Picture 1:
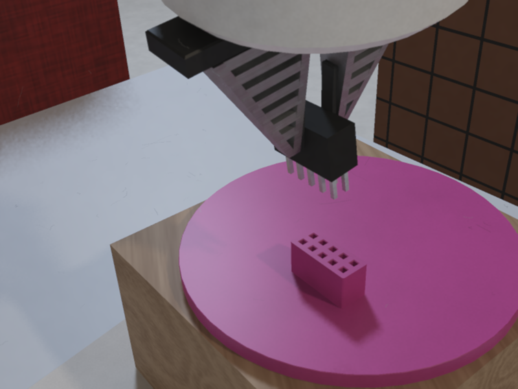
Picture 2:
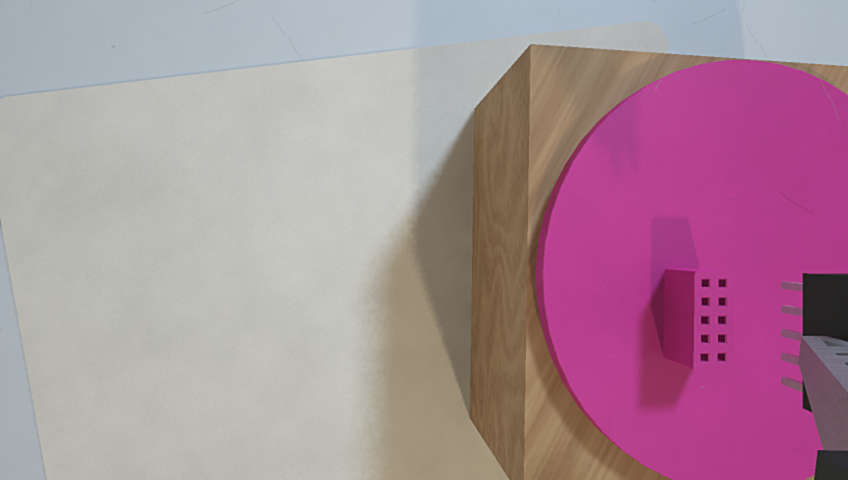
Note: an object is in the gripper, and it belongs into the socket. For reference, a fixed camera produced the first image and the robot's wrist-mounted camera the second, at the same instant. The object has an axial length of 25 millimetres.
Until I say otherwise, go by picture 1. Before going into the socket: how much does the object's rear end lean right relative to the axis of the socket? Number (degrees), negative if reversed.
-6

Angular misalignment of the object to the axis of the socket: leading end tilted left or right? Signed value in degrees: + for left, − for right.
-6

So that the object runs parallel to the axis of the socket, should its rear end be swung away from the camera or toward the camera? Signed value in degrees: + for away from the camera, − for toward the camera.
5

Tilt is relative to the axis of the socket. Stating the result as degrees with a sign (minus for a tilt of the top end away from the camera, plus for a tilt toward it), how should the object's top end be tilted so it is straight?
-5°

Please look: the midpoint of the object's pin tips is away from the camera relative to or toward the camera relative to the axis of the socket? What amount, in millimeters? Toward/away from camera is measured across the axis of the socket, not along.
toward, 1 mm

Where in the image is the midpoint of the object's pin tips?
[317, 180]

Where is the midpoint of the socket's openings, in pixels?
[327, 252]

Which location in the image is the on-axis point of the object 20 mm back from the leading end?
[311, 129]

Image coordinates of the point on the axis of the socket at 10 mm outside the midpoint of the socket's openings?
[328, 229]

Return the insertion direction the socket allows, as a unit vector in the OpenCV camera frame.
[0.04, 0.83, 0.56]

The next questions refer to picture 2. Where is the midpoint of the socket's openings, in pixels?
[714, 320]

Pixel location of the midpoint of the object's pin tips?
[796, 332]

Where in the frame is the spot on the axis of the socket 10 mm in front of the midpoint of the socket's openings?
[741, 326]

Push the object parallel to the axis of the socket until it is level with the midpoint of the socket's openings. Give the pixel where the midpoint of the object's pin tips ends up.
[702, 313]

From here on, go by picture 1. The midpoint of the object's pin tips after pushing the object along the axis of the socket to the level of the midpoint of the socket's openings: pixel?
[316, 253]
